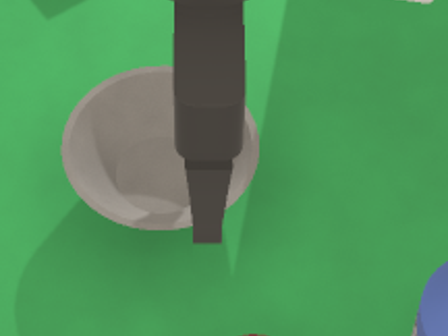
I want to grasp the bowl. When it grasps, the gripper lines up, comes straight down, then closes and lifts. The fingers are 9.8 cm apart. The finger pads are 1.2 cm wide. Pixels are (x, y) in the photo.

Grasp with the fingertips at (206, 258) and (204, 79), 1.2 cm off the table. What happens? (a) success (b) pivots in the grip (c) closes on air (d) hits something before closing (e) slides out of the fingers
a
